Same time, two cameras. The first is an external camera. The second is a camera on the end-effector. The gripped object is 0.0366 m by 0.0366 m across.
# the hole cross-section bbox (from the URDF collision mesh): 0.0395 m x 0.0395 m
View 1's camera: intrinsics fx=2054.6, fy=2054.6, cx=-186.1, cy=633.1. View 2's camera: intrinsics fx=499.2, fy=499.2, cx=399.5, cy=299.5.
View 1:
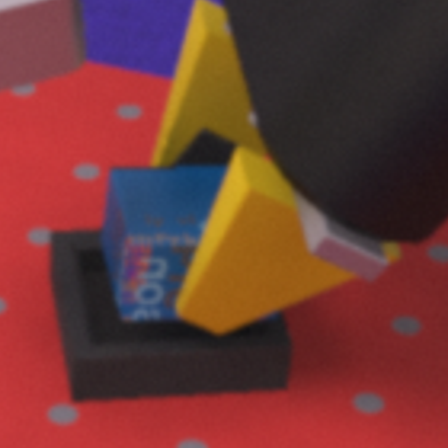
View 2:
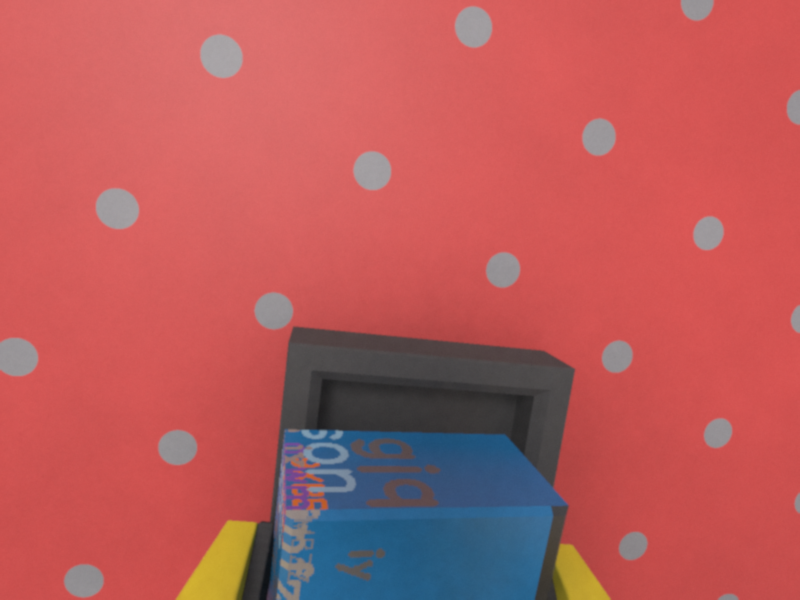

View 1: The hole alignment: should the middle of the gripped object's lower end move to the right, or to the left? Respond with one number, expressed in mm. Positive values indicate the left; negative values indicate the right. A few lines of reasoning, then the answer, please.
Leading end at (186, 281), hole at (167, 285)
Gap along the axis ≈ 6.0 mm
Pushed straight in, it lands at (184, 301)
Its miss has a component of 17.9 px to the right
Scale that way ≈ 4.13 px/mm
Offset = 17.9 / 4.13 = 4.3 mm
So: 4.3
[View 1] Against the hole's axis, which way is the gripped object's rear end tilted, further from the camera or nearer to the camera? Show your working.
Leading end at (186, 281)
20 mm back along its center line: (196, 207)
If it were straight, that would be at (192, 211)
The difference has a component of 4.9 px further from the camera
At about 2.46 px/mm, that's 4.9 / 2.46 = 2.0 mm
Its rear end leans asin(2.0 / 20) = 6° that way, so its leading end points nearer to the camera
So: Further
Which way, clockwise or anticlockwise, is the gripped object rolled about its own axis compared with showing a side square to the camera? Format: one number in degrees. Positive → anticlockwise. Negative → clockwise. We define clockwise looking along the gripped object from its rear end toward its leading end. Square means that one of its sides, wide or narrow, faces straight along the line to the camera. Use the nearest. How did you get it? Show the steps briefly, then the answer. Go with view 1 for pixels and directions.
Across its leading end, its midline runs from (114, 281) to (257, 280)
Square to the camera, that would run from (114, 272) to (258, 289)
So it's rolled about 13° anticlockwise
So: 13
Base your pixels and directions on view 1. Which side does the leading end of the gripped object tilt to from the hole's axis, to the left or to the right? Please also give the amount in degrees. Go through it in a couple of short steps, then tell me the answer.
Leading end at (186, 281)
20 mm back along its center line: (196, 207)
If it were straight, that would be at (192, 211)
The difference has a component of 3.5 px to the right
At about 4.31 px/mm, that's 3.5 / 4.31 = 0.8 mm
Its rear end leans asin(0.8 / 20) = 2° that way, so its leading end points to the left
So: 2 degrees left
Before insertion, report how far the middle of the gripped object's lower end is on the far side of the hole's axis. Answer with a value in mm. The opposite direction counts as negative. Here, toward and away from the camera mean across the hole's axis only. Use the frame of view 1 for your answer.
-5.9
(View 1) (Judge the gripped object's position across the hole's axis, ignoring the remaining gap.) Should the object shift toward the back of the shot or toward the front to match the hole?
Toward the back
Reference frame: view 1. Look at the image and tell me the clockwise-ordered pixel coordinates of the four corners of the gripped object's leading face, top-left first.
(104, 244), (244, 243), (271, 319), (124, 320)
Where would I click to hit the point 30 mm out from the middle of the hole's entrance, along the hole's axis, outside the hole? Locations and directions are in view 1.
(176, 181)
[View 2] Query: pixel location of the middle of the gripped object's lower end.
(384, 529)
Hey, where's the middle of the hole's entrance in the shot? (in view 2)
(419, 495)
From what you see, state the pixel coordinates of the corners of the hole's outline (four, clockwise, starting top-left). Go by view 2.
(322, 382), (538, 399), (504, 594), (298, 592)
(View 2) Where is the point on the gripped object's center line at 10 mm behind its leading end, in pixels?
(398, 573)
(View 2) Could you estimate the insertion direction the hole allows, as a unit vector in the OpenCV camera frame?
[-0.15, -0.15, 0.98]
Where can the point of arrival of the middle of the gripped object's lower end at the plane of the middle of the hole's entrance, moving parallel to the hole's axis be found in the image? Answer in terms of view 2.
(380, 509)
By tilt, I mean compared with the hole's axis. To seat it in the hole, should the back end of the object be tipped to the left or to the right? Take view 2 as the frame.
left
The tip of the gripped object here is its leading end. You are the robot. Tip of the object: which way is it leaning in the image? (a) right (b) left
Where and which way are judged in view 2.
b
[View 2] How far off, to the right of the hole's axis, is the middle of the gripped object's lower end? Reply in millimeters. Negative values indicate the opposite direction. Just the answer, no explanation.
-7.3
